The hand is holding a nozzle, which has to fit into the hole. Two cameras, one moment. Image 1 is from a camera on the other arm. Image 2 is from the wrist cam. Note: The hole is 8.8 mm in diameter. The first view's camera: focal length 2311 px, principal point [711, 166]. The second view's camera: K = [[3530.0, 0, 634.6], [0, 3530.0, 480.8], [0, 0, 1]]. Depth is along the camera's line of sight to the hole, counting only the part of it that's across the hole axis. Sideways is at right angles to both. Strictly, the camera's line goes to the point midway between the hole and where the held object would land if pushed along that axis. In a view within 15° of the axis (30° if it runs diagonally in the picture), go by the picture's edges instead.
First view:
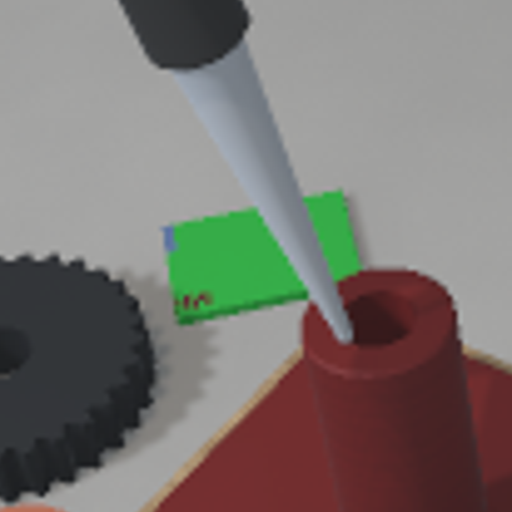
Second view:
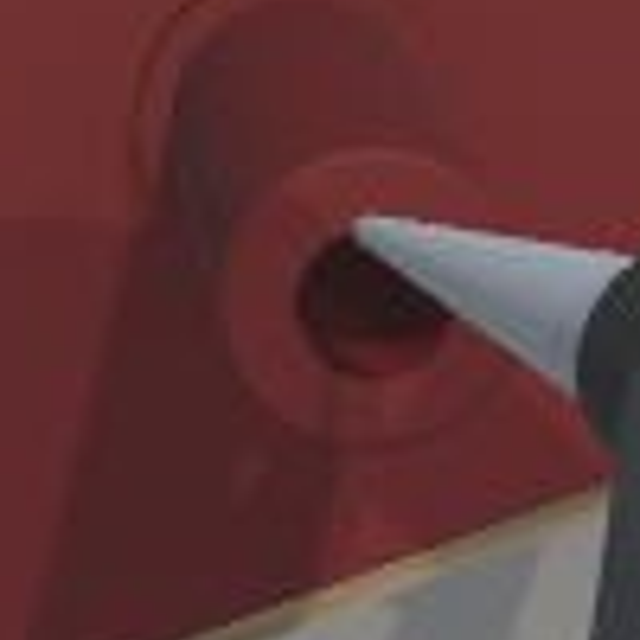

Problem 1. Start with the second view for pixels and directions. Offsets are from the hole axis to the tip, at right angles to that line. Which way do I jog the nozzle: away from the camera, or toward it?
away
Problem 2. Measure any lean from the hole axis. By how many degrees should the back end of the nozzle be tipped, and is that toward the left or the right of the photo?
15°, toward the left.
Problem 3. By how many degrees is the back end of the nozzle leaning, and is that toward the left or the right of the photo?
15°, toward the right.
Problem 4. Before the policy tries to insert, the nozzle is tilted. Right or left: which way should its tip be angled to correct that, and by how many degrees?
Right, 15 degrees
